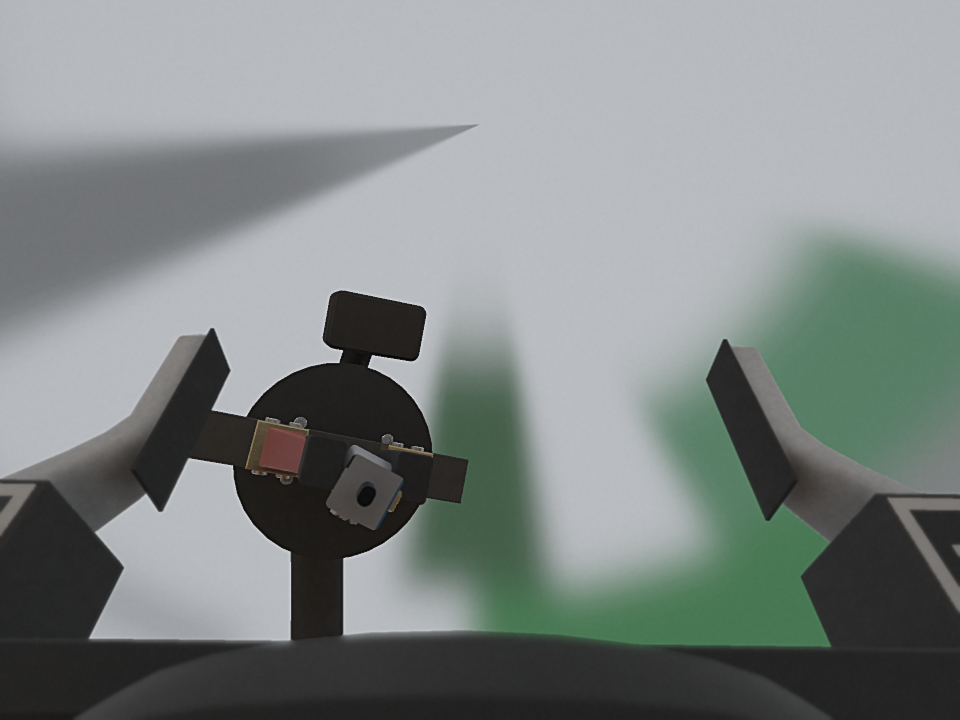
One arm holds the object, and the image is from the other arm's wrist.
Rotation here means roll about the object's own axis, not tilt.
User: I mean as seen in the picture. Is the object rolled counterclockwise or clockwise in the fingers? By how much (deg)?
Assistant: clockwise, 17.1°
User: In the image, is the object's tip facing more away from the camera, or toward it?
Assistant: toward
